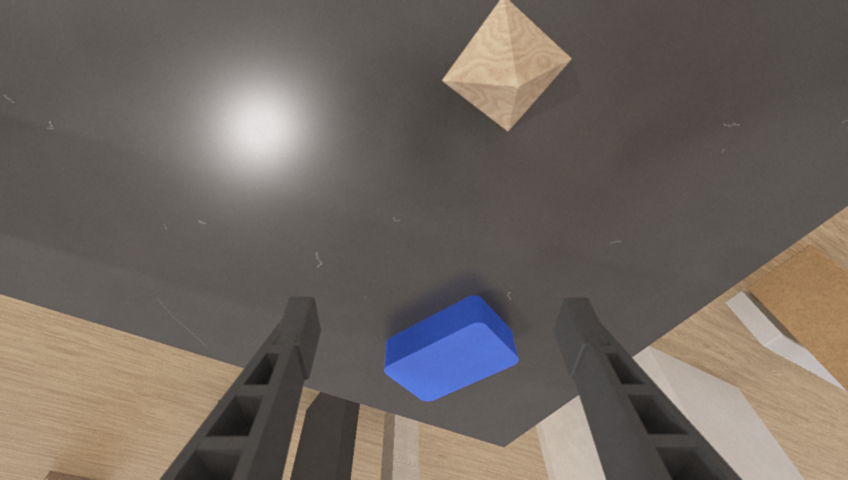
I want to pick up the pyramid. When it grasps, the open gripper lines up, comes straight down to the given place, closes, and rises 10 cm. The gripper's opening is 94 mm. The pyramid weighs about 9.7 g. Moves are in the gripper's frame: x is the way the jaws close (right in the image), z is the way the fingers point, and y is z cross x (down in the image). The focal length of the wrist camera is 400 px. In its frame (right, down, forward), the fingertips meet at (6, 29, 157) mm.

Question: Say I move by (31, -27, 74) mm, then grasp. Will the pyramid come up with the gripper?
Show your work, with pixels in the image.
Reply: Open fingertips: (403, 166) and (589, 169)
Their height above the table: 13 mm
Way in: clear.
Between the pads: nothing. They close 21 mm to the side of it.
Answer: No.

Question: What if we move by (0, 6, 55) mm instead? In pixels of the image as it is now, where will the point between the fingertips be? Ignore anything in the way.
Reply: (433, 243)

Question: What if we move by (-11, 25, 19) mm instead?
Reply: (412, 322)

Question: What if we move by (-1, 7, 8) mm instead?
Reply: (435, 311)

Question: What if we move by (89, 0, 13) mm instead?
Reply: (648, 293)
